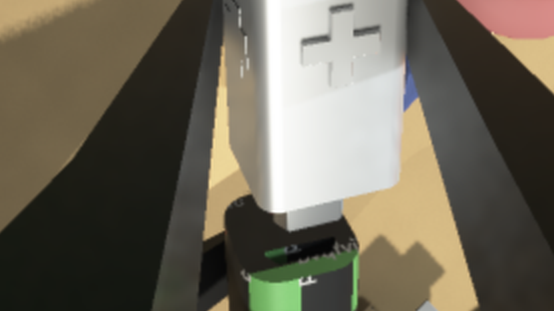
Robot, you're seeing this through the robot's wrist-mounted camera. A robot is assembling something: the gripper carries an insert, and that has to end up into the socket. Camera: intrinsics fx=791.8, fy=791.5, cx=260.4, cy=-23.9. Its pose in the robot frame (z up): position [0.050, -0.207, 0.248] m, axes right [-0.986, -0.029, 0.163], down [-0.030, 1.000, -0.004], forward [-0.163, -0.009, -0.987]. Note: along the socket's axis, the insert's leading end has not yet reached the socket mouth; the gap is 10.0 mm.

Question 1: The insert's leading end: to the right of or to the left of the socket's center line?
right

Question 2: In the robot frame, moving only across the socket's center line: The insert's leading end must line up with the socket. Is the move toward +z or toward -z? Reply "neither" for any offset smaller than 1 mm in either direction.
-z

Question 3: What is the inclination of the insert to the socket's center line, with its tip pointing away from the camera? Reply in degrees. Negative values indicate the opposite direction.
0

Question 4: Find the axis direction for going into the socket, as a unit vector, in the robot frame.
[-0.12, 0.91, -0.39]

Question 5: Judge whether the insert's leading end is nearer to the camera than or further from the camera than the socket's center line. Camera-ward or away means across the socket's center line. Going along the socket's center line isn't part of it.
nearer

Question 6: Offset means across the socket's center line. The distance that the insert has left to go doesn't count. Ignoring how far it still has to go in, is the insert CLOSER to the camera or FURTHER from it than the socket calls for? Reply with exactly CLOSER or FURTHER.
CLOSER

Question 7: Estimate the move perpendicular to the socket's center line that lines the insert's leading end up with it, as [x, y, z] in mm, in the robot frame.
[1.3, -0.9, -2.5]

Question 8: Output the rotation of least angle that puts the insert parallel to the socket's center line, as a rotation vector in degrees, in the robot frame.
[0, 0, 0]

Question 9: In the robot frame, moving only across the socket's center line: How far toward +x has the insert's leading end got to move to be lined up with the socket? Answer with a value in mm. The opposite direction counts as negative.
1.3
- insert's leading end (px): (311, 219)
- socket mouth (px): (302, 251)
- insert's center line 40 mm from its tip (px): (311, 37)
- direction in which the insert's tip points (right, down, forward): [0.03, 0.92, 0.39]
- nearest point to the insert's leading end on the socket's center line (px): (302, 211)
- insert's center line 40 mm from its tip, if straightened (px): (311, 37)
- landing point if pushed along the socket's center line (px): (311, 259)
